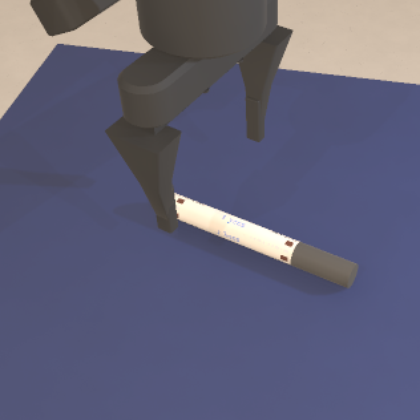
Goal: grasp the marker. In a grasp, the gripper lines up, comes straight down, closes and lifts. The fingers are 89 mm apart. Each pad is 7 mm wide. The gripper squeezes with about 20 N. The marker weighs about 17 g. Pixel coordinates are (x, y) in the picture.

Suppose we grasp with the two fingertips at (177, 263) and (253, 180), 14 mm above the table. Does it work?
No.
